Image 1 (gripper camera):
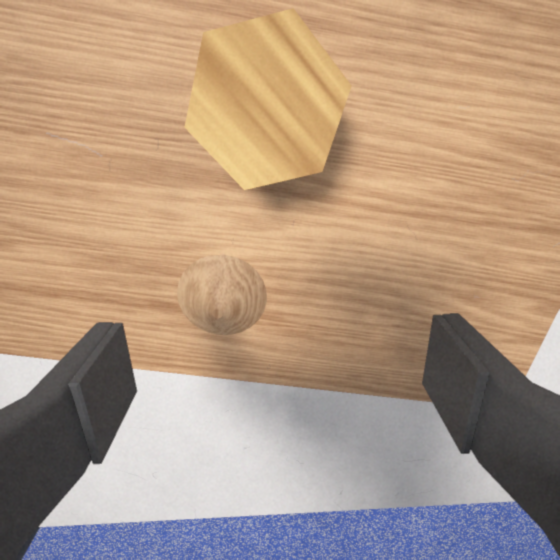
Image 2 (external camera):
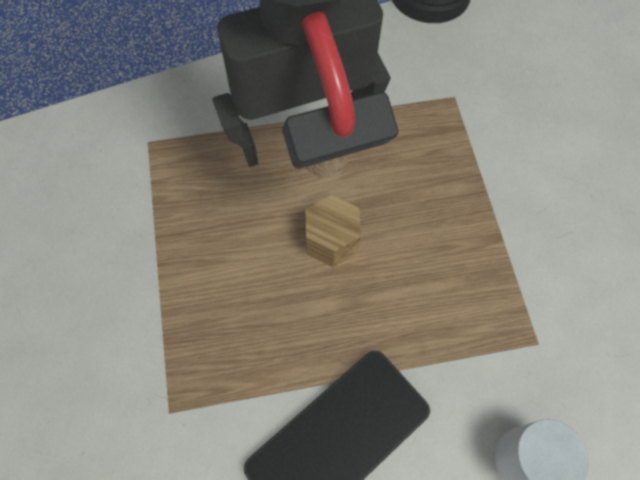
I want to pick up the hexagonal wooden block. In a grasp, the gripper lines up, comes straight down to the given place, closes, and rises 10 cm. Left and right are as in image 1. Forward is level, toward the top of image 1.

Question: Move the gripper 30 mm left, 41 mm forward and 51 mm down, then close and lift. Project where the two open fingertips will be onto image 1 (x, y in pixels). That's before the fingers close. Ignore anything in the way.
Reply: [79, 183] and [311, 178]

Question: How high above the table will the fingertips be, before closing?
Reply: 21 mm

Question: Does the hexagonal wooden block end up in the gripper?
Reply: No
